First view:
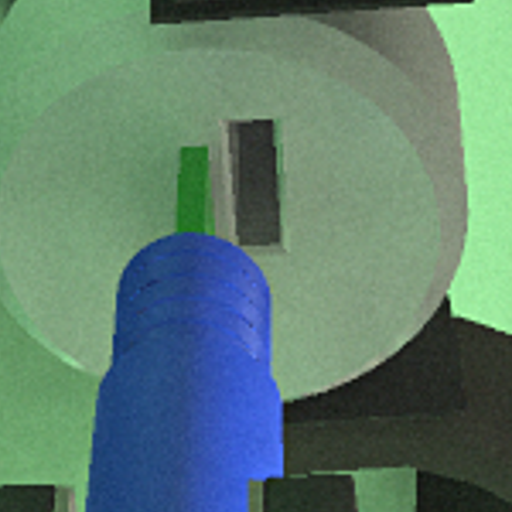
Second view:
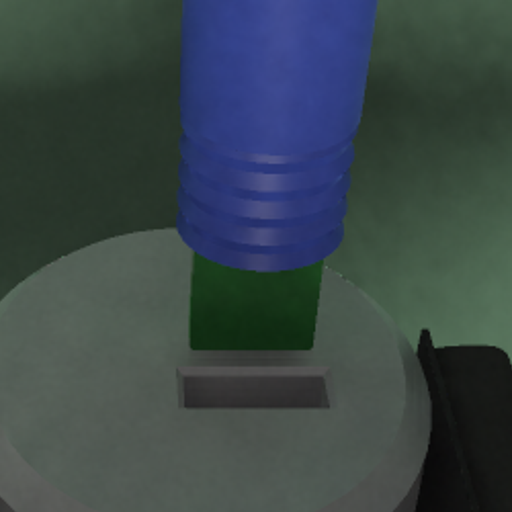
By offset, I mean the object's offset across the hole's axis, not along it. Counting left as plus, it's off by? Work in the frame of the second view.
0.8 mm
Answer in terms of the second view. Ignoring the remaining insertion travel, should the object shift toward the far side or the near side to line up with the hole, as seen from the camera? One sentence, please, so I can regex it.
It should shift toward the near side.
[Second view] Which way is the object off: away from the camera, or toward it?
away
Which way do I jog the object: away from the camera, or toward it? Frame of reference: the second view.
toward
